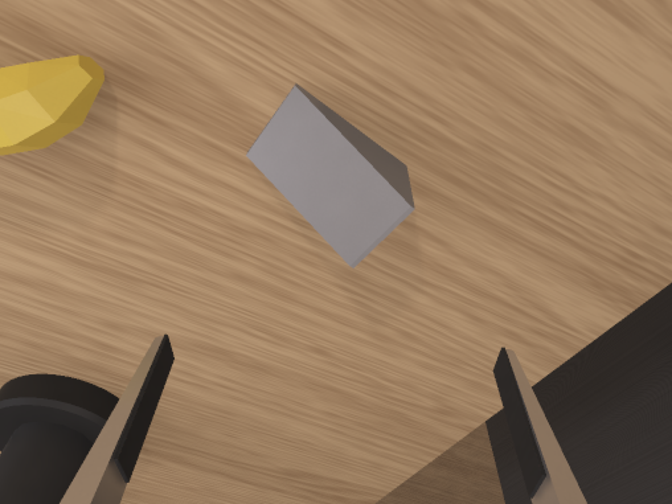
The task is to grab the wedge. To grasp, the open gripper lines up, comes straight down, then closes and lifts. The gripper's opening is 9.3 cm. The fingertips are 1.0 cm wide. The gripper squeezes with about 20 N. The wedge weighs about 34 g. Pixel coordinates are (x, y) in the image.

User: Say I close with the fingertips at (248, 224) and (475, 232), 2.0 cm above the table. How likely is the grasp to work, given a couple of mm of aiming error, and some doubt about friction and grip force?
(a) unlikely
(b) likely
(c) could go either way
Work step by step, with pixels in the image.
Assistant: Way in: clear.
The fingers overlap it by 1.3 cm from their tips.
They meet a corner or a slope.
That's too steep for friction to hold.
Answer: a
